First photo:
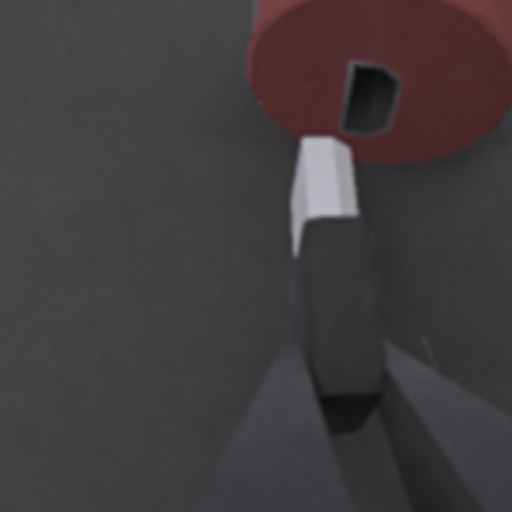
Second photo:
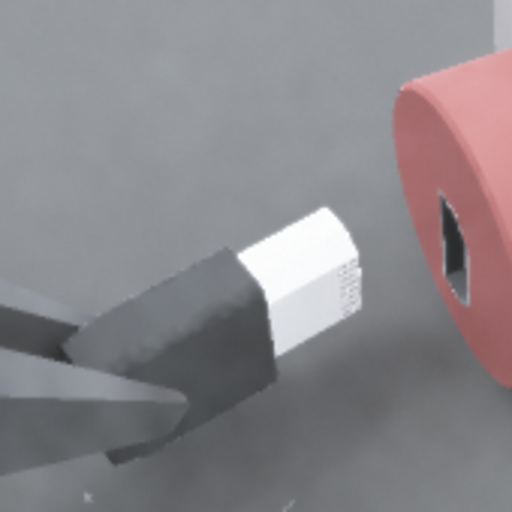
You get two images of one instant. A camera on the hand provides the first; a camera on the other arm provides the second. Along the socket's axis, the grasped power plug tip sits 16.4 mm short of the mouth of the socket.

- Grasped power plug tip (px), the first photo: [320, 170]
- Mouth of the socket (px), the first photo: [370, 102]
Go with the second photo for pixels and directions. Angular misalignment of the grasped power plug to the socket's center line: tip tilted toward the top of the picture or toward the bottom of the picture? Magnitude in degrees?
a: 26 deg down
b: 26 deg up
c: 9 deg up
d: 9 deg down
c
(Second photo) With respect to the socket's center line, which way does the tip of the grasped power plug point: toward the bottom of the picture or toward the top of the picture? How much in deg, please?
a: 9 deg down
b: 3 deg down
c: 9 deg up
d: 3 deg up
c
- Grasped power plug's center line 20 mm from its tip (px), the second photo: [242, 321]
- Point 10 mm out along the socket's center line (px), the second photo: [399, 275]
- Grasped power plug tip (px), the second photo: [345, 263]
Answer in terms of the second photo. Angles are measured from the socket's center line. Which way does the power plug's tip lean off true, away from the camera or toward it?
Away
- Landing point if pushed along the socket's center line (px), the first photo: [330, 103]
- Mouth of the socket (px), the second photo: [454, 254]
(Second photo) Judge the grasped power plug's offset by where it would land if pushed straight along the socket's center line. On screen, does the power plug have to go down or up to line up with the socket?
Down
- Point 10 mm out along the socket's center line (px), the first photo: [366, 142]
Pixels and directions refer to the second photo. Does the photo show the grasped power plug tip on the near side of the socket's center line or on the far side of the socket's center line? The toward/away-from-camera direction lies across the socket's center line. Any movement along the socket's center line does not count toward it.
Far side
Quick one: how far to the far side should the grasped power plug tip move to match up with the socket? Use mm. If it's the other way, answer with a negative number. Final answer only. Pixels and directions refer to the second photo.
-6.6
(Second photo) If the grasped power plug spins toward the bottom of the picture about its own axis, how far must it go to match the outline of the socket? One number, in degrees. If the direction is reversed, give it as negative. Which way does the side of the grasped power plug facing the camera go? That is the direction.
-2
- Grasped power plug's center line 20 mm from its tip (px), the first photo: [328, 264]
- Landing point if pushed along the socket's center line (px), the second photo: [435, 230]
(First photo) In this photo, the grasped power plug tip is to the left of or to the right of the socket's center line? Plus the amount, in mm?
8.0 mm left
